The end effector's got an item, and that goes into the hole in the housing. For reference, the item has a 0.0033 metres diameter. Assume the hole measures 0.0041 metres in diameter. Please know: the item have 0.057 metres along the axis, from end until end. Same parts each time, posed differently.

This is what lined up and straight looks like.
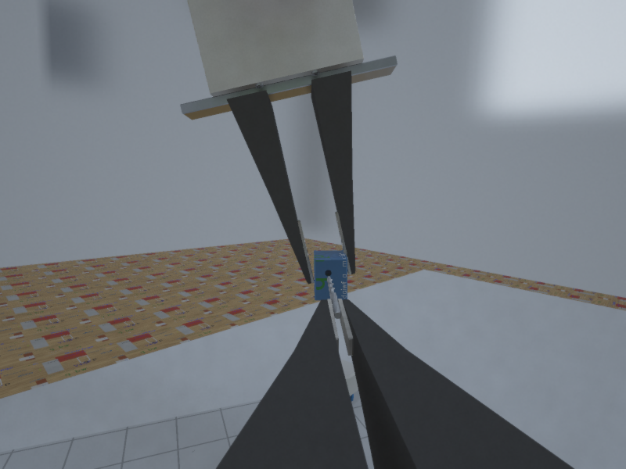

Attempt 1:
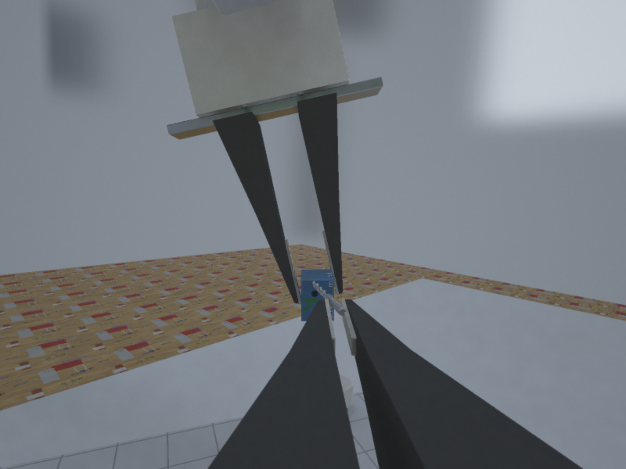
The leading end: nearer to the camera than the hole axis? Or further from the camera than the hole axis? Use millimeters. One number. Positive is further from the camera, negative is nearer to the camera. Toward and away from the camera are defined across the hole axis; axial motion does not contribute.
-9.1
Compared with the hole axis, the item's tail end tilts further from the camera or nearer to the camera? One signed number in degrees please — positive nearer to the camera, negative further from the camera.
2.4
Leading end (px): (314, 283)

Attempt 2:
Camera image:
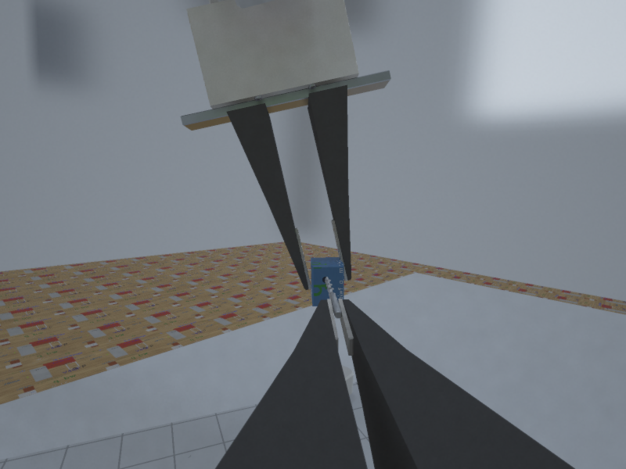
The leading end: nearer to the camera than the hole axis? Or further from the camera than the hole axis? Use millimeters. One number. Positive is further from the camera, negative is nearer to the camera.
-5.1
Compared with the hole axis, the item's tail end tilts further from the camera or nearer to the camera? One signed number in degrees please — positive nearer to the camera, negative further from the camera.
0.1
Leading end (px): (327, 279)

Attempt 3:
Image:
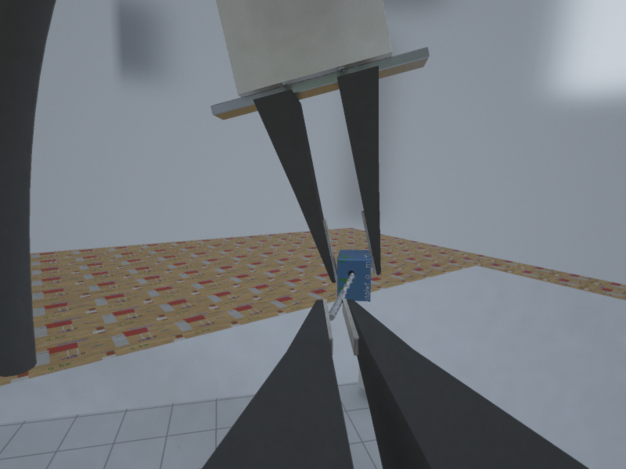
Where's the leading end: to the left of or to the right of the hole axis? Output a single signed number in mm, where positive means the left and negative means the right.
-1.2
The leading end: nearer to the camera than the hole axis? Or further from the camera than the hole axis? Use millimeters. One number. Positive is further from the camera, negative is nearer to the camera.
-2.5
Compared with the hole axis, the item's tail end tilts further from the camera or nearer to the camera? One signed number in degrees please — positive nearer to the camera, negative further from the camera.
-2.2
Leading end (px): (353, 275)

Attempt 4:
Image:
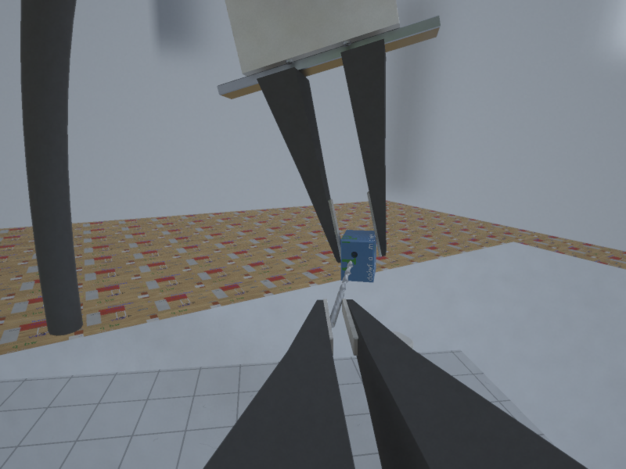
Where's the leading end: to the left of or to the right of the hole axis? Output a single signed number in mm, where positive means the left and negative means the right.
0.0
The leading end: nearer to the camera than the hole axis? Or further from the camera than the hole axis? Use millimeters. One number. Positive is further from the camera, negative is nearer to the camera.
0.0
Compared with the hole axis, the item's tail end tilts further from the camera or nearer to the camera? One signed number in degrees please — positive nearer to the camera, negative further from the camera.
-8.0
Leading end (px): (351, 263)

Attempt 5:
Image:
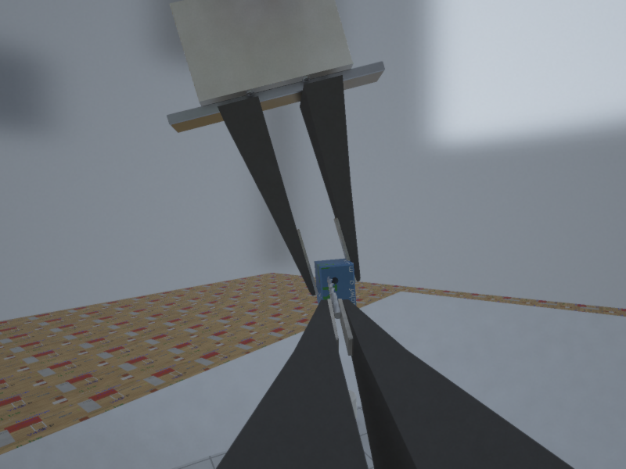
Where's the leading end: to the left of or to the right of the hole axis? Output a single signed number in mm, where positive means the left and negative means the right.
3.2
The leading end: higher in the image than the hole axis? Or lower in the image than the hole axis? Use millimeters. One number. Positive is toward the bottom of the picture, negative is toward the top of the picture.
-1.4
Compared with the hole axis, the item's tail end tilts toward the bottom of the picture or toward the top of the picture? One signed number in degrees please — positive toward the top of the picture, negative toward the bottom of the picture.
-5.8
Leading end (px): (329, 278)

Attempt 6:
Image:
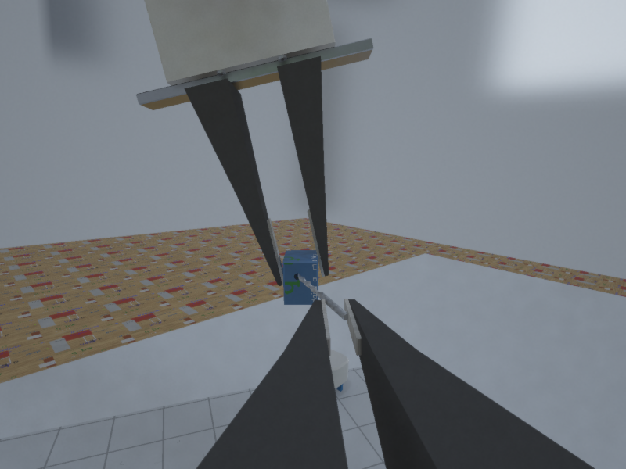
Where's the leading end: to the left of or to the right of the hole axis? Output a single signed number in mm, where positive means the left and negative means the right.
-0.8
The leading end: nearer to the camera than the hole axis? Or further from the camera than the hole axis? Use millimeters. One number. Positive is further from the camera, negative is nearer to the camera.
-1.5
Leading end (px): (299, 275)

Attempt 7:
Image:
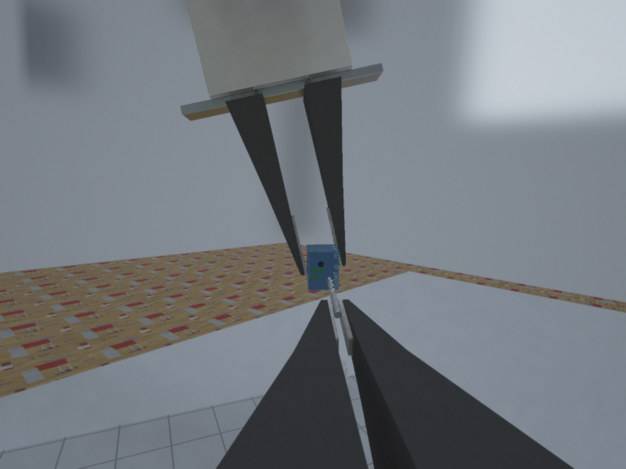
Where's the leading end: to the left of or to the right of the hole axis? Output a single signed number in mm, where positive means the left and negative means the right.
-3.0
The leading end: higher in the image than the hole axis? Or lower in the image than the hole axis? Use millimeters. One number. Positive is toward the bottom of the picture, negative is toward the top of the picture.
2.9
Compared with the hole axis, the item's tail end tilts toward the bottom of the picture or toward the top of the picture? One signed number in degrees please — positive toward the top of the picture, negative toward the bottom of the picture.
0.0
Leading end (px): (329, 279)
